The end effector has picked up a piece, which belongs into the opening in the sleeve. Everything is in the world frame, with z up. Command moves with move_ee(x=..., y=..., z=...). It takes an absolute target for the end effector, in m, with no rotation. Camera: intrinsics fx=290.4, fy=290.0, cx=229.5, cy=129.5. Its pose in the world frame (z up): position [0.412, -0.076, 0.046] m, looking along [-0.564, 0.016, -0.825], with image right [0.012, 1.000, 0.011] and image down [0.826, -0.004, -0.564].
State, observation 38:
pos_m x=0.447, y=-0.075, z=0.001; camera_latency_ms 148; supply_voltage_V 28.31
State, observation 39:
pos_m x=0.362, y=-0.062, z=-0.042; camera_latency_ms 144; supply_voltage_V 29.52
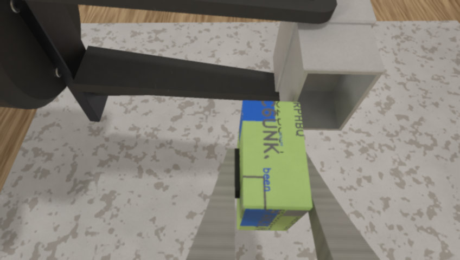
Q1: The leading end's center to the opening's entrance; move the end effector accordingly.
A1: move_ee(x=0.355, y=-0.039, z=-0.040)

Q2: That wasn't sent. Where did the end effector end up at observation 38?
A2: x=0.447, y=-0.075, z=0.001
